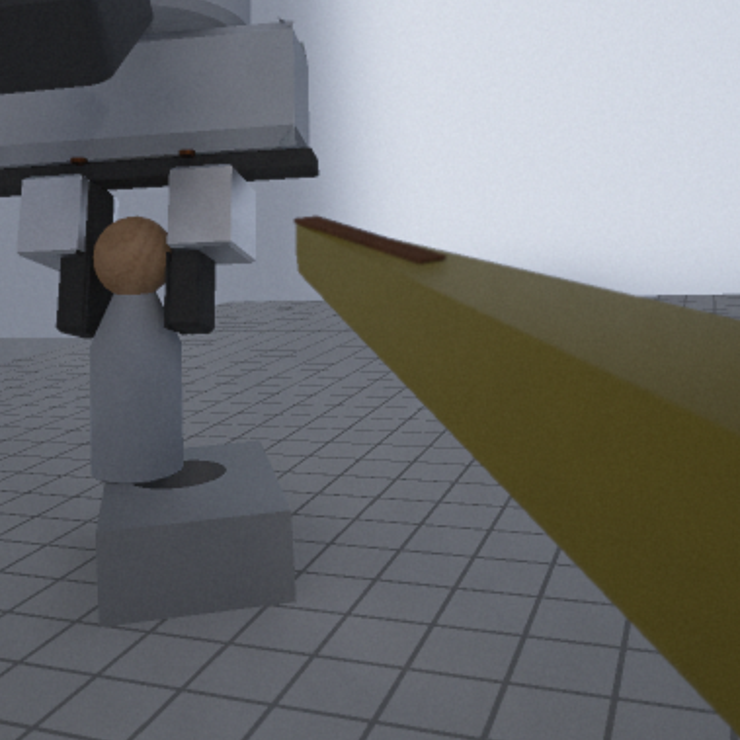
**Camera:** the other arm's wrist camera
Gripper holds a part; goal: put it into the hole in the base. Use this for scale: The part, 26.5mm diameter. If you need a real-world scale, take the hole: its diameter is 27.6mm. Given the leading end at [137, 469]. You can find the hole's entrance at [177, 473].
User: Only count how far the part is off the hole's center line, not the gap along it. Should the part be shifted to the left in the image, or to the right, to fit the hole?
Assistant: It should be shifted to the right.
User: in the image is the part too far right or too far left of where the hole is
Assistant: too far left
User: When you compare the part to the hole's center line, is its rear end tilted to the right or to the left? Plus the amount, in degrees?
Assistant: 1.5° right
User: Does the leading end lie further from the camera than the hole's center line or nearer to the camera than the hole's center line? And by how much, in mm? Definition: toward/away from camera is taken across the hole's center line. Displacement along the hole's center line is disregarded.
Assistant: 6.4 mm further
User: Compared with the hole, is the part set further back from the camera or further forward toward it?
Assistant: Further back
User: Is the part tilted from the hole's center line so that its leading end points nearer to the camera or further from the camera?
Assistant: further
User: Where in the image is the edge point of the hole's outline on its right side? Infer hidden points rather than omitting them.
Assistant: [226, 468]
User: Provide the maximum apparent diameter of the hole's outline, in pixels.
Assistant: 98
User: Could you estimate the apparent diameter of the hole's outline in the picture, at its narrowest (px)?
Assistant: 27
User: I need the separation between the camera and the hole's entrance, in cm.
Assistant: 29.2 cm
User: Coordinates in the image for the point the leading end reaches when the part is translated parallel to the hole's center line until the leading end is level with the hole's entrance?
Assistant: [137, 472]
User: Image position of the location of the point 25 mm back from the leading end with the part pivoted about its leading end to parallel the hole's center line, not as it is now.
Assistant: [133, 380]
